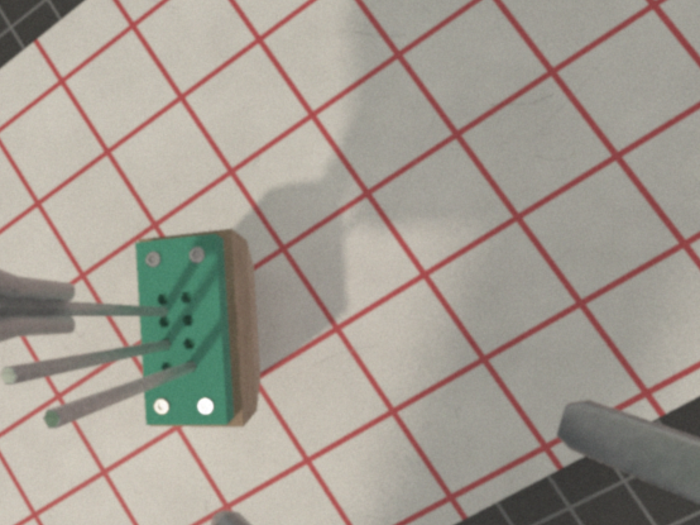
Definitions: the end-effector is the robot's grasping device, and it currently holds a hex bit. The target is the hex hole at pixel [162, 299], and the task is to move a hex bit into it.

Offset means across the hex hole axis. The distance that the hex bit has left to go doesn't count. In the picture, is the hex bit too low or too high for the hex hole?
It's too low in the picture.
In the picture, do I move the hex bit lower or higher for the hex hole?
Move it higher in the picture.
